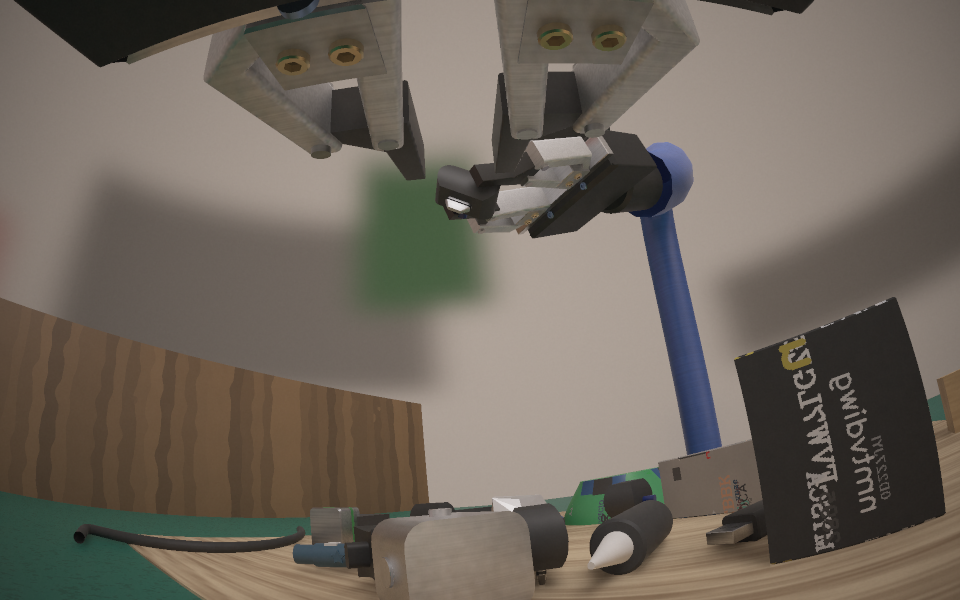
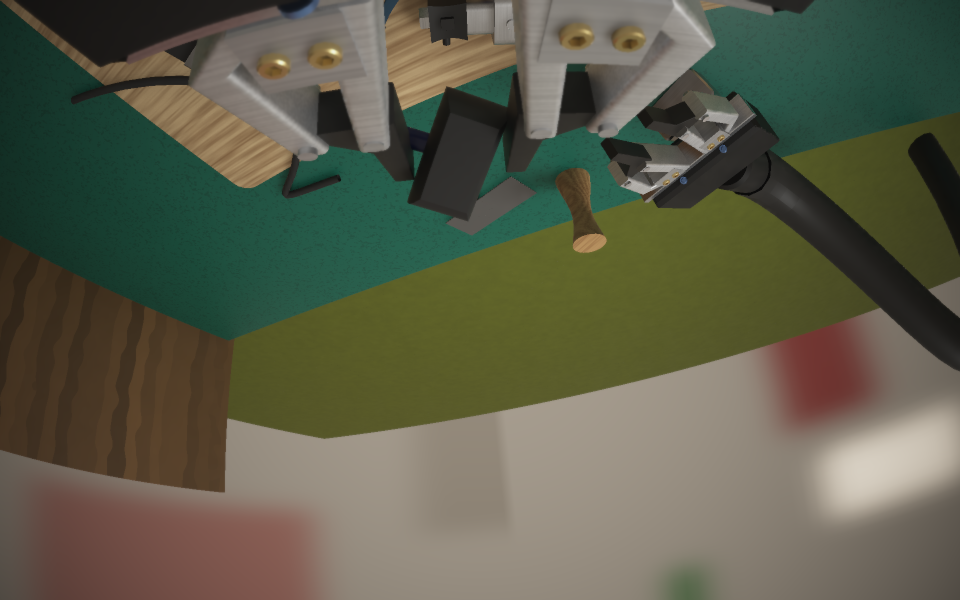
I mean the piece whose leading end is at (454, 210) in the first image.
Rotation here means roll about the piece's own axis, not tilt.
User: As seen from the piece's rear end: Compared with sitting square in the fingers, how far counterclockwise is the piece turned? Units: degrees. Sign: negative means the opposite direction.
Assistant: -24

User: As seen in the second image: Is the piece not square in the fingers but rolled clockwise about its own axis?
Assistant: yes

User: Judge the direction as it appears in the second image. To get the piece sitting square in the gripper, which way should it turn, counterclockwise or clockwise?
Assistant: counterclockwise
